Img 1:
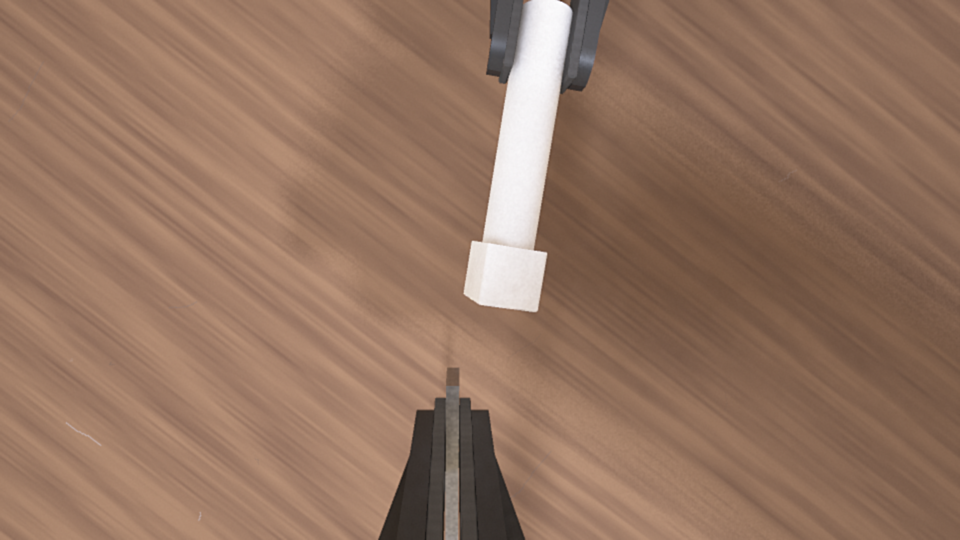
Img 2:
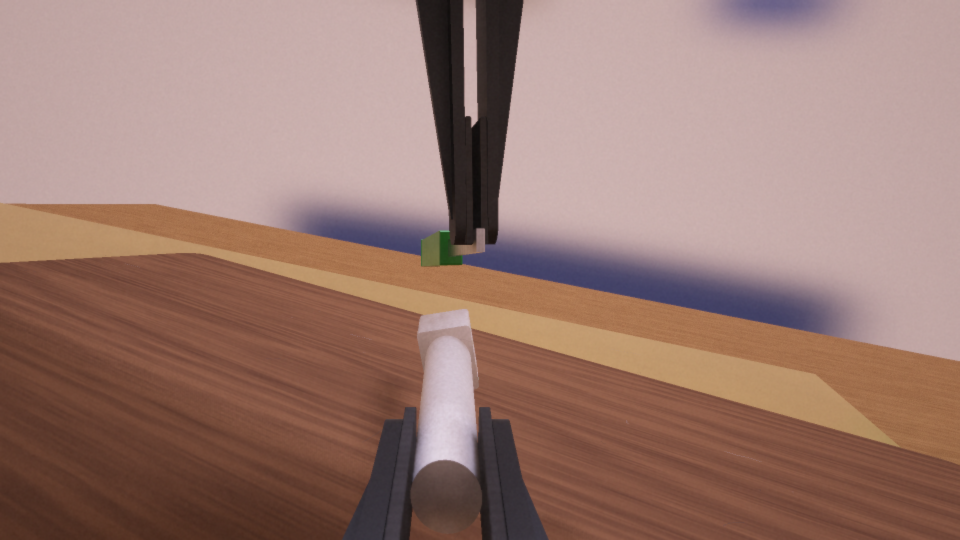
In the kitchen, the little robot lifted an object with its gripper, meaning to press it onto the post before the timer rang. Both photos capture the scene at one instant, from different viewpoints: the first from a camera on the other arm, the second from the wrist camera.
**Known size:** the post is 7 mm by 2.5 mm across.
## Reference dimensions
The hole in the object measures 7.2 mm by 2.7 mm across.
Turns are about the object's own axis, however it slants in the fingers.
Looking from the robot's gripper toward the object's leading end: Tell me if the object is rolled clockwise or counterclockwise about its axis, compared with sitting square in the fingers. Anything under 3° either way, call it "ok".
counterclockwise
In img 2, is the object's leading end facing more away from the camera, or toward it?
away
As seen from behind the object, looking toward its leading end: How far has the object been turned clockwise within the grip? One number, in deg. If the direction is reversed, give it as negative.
-10.1
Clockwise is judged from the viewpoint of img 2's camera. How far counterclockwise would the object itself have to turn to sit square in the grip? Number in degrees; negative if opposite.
-10.1
